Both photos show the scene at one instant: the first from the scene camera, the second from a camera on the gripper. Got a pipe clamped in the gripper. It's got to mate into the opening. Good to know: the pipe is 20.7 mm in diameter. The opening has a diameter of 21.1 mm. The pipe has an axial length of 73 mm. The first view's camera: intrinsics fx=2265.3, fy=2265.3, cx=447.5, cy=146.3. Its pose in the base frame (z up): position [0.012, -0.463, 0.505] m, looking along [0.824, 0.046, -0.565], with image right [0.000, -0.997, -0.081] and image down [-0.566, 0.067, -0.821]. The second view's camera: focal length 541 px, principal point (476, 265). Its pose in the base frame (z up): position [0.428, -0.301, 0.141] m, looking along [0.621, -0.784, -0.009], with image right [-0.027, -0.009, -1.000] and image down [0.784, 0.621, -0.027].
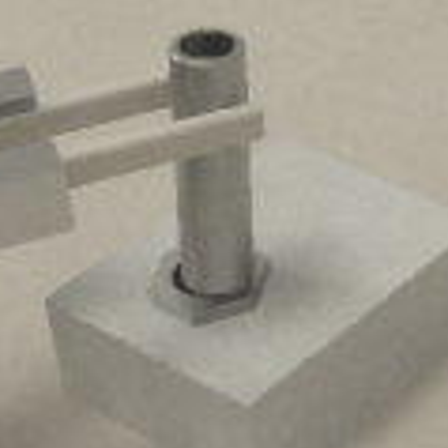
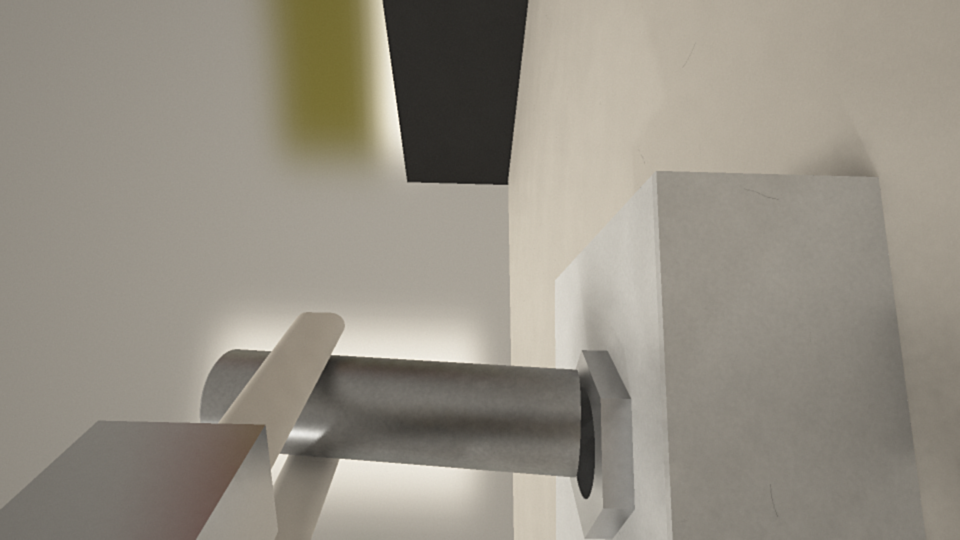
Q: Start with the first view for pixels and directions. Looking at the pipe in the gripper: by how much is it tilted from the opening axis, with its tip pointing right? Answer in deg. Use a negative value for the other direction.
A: -6
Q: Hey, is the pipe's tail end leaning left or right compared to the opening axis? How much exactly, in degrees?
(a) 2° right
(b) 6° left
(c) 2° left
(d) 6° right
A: d
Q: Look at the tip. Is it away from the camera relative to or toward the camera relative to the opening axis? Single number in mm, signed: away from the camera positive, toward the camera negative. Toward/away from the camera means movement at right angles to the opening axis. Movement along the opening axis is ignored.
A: -2.4
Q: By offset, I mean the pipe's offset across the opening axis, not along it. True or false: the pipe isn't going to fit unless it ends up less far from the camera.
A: False
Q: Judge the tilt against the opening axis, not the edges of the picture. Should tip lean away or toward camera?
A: away
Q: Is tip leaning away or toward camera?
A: toward
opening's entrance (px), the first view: (208, 273)
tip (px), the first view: (217, 273)
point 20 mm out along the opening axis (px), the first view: (198, 216)
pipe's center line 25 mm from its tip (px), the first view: (214, 198)
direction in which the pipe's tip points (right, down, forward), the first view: [-0.01, 0.85, 0.52]
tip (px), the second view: (575, 422)
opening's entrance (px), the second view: (582, 441)
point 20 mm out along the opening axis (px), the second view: (481, 438)
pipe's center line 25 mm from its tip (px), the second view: (451, 413)
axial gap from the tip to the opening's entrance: 1.3 mm
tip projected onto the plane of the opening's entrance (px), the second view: (581, 422)
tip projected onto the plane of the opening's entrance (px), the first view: (218, 276)
